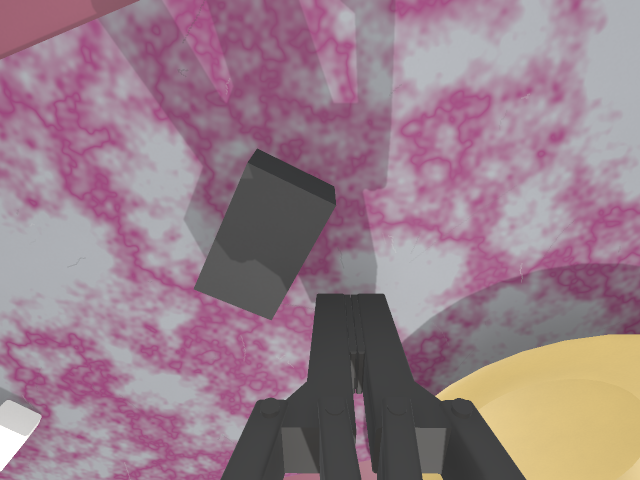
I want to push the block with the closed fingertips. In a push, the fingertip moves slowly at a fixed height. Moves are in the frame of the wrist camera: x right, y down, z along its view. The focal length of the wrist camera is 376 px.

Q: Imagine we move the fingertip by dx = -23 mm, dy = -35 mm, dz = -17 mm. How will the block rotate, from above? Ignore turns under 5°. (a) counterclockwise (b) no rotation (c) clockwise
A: a

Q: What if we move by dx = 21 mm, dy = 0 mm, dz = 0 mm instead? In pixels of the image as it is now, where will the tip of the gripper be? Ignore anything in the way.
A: [407, 312]

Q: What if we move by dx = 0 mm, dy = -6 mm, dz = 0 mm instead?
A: [349, 296]
